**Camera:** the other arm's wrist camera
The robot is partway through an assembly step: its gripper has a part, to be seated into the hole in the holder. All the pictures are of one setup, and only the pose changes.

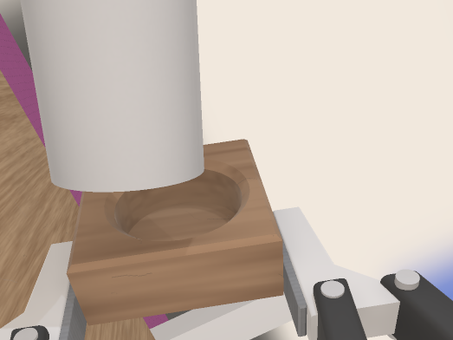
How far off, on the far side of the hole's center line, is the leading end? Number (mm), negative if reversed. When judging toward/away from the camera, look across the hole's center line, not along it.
-9.5

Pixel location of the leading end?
(129, 172)

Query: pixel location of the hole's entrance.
(176, 194)

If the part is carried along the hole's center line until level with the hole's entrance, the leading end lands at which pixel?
(143, 224)

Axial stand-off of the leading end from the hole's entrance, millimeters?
13.9 mm

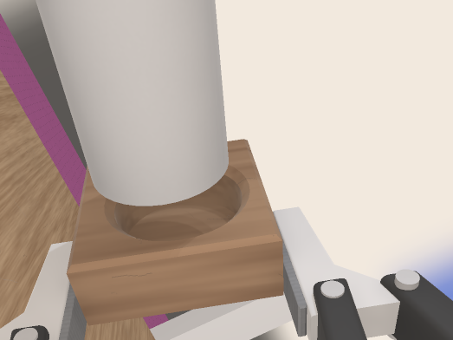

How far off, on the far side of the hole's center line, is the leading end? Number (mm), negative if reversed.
-1.7

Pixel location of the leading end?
(160, 165)

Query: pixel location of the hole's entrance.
(176, 194)

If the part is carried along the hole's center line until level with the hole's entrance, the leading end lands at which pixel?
(167, 200)

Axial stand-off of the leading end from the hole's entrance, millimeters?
9.7 mm

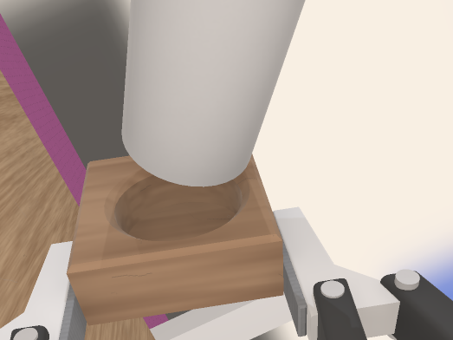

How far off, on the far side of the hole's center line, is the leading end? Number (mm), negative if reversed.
6.5

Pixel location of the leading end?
(187, 139)

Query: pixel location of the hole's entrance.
(176, 194)

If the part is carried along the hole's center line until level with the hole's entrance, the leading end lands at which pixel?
(193, 178)

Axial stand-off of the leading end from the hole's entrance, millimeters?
10.8 mm

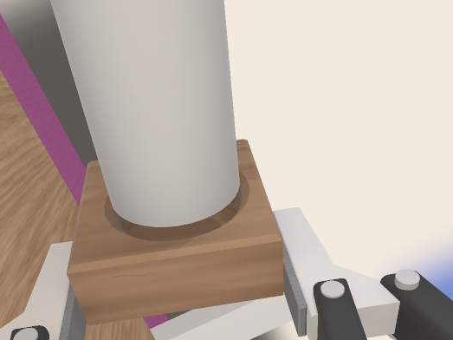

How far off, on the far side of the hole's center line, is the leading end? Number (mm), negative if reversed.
0.0

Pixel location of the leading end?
(175, 187)

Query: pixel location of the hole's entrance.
(176, 194)

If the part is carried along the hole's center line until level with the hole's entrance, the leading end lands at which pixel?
(176, 194)

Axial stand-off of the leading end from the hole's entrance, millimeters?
2.1 mm

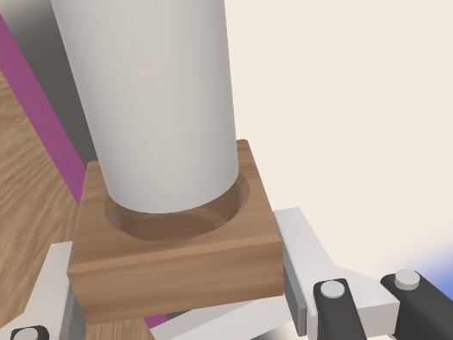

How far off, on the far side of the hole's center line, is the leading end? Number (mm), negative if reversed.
0.0

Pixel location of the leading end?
(172, 174)

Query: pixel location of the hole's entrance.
(176, 194)

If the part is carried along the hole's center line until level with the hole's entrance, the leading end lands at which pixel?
(176, 194)

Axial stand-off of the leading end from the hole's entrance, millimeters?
5.9 mm

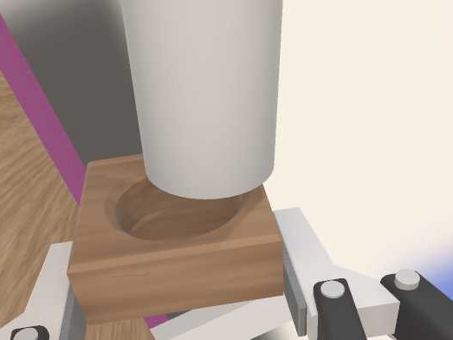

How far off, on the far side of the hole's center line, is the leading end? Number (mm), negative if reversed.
3.5

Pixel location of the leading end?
(209, 163)

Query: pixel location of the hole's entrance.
(176, 194)

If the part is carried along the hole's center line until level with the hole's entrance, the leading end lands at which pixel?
(212, 181)

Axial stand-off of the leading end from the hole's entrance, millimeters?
5.4 mm

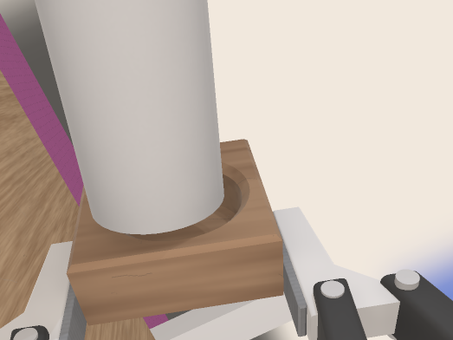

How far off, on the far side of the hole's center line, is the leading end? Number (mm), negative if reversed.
-3.4

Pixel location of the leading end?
(158, 199)

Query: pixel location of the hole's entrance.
(176, 194)

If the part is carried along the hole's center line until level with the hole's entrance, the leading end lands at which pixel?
(159, 206)

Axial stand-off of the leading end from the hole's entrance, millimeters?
1.9 mm

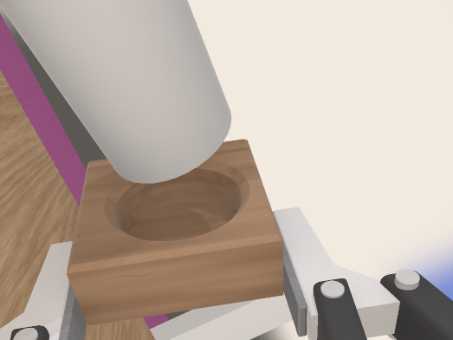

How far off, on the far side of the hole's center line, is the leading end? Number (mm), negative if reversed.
8.2

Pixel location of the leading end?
(169, 134)

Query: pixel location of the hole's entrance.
(176, 194)

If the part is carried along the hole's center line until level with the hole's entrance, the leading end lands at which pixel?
(177, 177)

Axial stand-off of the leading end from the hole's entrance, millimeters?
12.0 mm
